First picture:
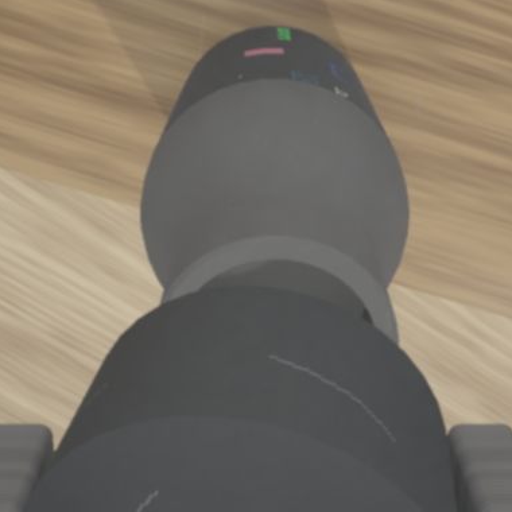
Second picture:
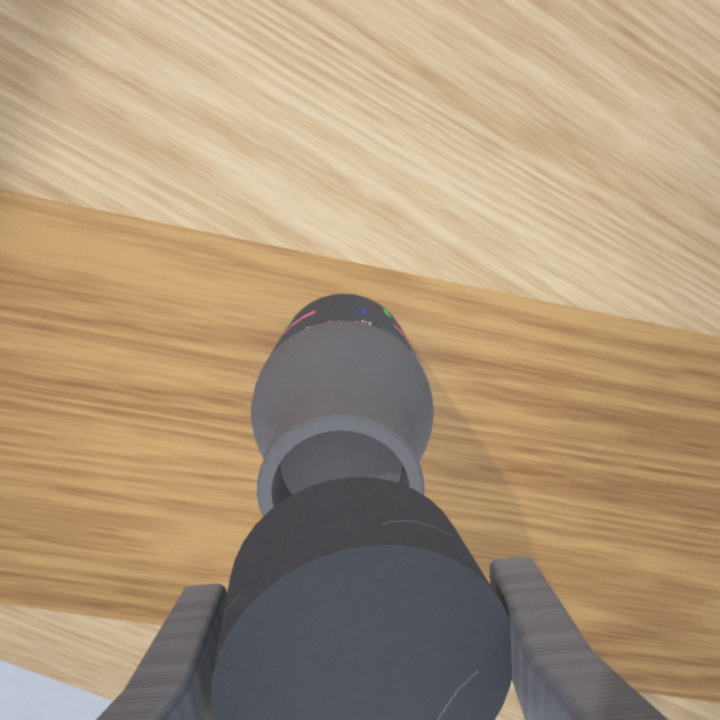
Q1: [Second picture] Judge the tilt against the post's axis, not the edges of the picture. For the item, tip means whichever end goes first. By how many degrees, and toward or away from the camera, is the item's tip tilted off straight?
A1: 3 degrees, away from the camera.

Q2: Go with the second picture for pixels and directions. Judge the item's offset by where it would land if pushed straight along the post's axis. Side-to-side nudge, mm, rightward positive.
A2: -2.4 mm

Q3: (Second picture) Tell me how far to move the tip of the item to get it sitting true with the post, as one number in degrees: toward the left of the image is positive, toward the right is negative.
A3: -7°

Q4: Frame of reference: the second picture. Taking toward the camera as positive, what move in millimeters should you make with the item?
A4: 4.7 mm

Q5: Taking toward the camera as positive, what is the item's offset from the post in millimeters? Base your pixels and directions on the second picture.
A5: -4.7 mm

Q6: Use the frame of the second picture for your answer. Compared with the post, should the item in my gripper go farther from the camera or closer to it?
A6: It should go closer to the camera.
